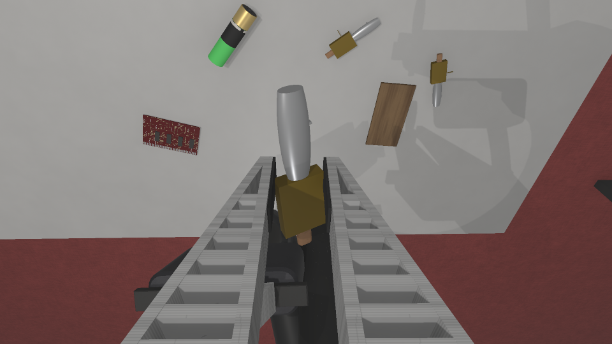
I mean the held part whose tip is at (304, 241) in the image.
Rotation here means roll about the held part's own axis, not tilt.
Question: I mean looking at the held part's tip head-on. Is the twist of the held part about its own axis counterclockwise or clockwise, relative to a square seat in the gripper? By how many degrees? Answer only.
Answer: 25° clockwise
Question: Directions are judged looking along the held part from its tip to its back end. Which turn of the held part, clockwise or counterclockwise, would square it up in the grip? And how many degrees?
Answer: 25° counterclockwise
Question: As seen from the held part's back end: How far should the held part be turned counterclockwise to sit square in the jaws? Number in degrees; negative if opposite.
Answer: -25
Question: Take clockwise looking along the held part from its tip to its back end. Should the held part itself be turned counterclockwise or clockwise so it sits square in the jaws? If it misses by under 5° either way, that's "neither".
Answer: Counterclockwise
